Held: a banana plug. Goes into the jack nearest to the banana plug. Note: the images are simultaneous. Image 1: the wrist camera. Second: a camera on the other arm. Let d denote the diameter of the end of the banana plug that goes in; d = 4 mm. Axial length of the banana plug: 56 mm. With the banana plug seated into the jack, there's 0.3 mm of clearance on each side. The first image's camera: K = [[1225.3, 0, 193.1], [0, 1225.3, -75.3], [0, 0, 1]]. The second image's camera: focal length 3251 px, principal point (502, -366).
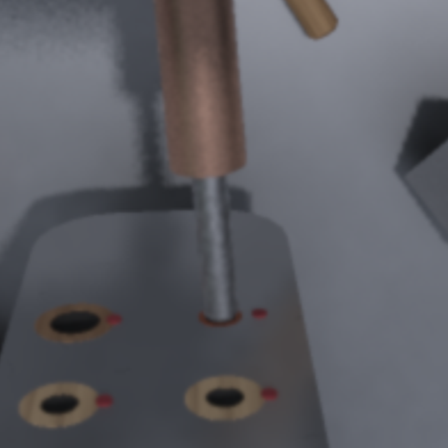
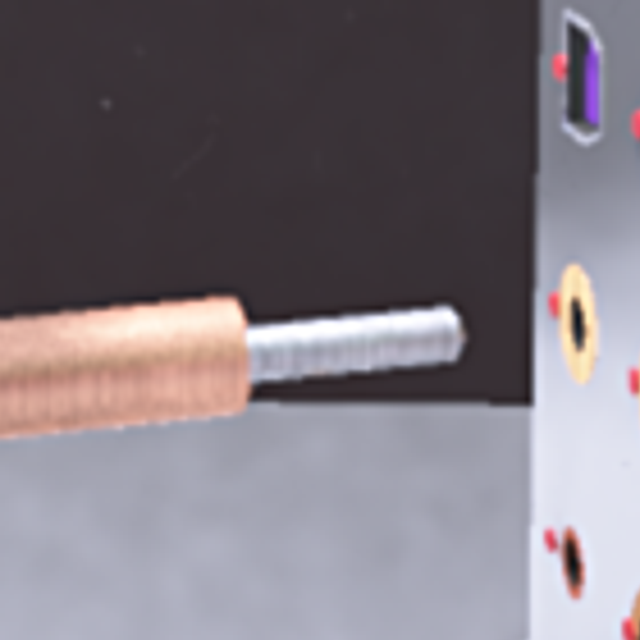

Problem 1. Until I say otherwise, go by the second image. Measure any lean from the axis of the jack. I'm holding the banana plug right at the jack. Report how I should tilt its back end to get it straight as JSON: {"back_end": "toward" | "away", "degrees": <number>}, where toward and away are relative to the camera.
{"back_end": "away", "degrees": 2}
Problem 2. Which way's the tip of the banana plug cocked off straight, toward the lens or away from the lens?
Away
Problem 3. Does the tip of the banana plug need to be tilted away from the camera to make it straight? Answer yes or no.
no
